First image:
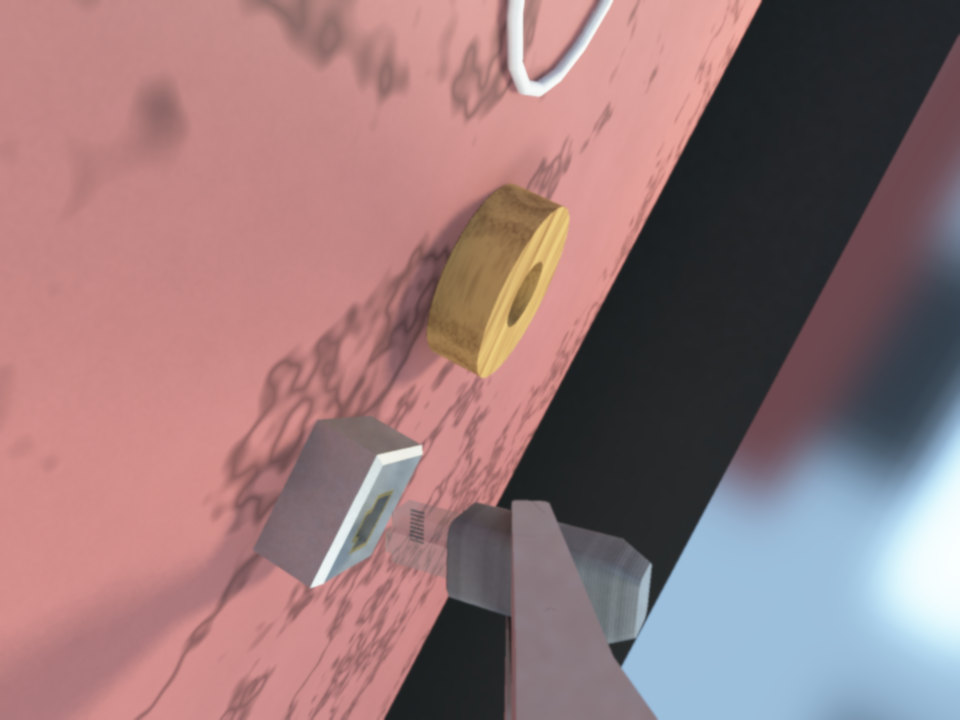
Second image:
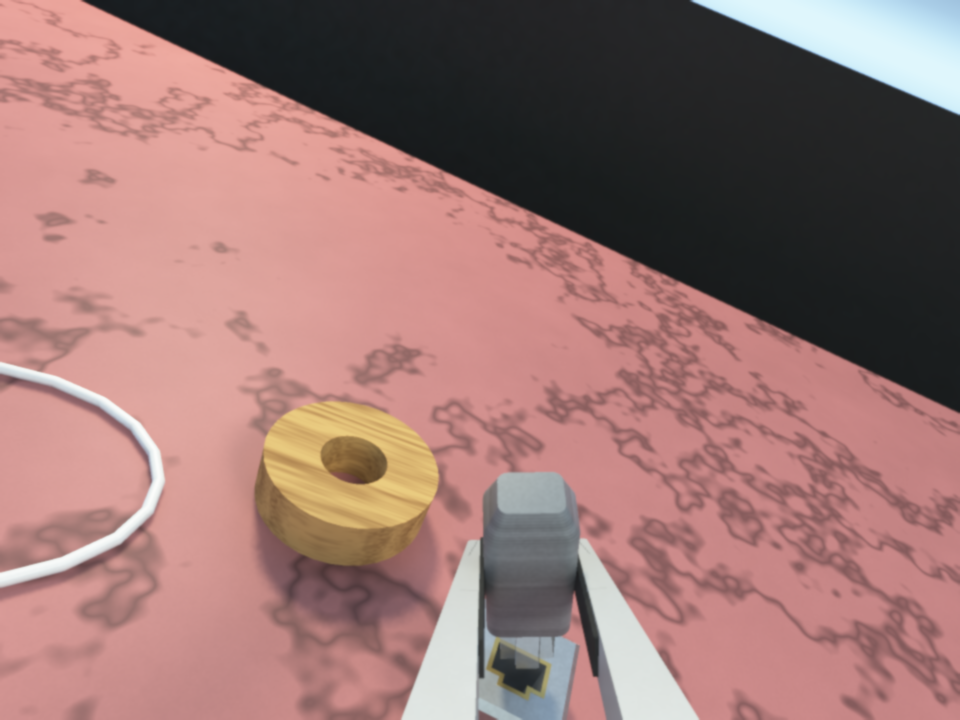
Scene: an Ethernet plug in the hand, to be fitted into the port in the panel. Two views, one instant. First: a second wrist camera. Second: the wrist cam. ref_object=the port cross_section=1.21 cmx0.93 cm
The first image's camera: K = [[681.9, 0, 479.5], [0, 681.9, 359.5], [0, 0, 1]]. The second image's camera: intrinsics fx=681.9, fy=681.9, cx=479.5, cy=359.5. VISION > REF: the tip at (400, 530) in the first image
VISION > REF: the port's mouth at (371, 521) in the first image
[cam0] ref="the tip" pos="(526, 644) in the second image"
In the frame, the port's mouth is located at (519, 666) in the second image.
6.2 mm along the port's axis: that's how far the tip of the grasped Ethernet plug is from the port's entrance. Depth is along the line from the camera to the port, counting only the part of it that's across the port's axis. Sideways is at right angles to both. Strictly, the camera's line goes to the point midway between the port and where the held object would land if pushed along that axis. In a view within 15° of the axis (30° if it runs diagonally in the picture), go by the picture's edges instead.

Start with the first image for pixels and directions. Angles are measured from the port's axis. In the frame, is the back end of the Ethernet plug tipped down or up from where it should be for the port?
up

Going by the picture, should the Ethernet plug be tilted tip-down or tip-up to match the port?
tip-up

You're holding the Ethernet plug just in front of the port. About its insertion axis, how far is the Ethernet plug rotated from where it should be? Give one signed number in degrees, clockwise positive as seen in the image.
-18°

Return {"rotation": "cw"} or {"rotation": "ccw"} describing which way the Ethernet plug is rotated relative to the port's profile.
{"rotation": "ccw"}

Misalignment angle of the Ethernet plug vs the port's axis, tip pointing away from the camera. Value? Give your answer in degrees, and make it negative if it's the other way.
18

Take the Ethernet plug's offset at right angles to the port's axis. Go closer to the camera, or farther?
Closer.

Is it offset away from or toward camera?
Away
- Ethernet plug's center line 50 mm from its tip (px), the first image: (629, 596)
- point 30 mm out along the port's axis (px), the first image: (492, 595)
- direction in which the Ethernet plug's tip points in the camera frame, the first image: [-0.89, -0.13, 0.43]
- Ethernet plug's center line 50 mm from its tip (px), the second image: (530, 501)
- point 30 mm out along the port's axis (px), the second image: (573, 585)
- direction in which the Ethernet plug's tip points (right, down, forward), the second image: [0.03, 0.77, 0.63]
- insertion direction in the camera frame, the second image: [-0.33, 0.79, 0.52]
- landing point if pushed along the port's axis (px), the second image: (516, 660)
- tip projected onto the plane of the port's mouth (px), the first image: (376, 515)

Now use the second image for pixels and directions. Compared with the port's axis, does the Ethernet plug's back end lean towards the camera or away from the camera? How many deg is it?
towards, 17 deg

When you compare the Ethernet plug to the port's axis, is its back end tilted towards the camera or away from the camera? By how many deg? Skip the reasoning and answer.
towards, 17 deg
